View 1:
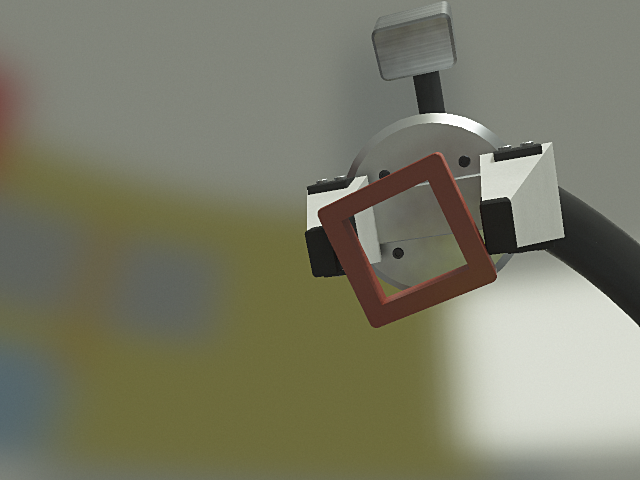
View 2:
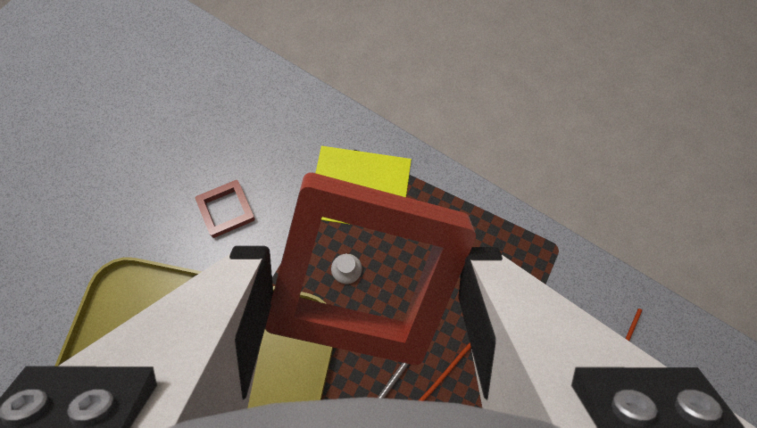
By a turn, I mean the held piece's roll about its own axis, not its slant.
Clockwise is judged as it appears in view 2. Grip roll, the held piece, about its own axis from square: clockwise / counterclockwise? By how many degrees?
clockwise, 16°

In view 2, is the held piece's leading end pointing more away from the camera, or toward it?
away
